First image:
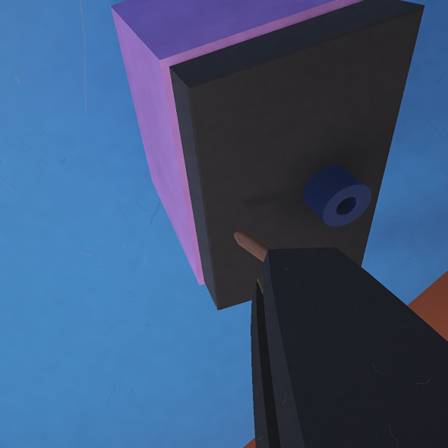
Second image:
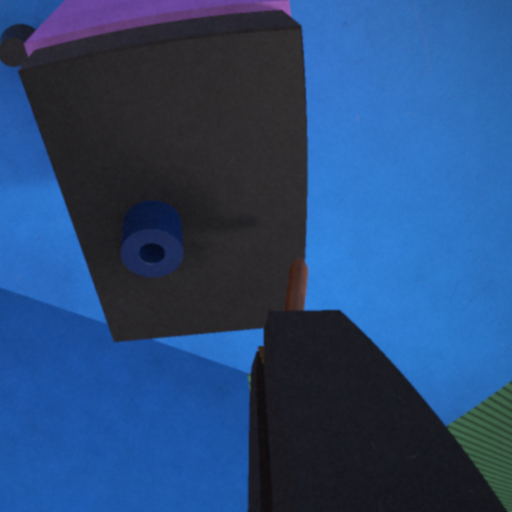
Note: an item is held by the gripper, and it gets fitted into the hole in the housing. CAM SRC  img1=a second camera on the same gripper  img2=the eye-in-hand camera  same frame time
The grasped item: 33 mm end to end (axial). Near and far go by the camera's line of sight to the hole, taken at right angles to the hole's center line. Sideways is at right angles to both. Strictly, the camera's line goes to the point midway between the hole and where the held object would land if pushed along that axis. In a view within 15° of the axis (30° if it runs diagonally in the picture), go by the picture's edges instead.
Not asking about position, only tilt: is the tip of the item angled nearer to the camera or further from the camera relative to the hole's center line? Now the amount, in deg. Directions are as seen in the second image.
3 degrees nearer
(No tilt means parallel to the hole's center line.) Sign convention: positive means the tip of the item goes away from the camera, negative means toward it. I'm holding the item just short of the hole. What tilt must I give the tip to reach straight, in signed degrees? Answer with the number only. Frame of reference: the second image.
3
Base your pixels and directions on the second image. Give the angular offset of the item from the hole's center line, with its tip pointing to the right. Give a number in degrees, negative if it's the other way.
16
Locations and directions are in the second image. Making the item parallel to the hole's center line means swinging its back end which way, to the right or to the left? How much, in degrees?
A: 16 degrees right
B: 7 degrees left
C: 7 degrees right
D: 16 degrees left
A
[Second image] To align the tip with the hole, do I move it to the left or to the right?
Left
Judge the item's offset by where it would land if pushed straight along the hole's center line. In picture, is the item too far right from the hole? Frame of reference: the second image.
Yes
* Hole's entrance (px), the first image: (346, 206)
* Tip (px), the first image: (237, 233)
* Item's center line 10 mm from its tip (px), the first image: (258, 248)
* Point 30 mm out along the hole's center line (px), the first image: (410, 263)
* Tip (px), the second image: (299, 261)
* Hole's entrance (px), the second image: (151, 254)
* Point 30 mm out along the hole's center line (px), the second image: (149, 340)
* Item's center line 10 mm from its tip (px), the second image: (296, 289)
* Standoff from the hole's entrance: 2.8 mm
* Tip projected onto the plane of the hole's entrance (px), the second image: (297, 255)
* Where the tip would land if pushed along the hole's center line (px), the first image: (234, 229)
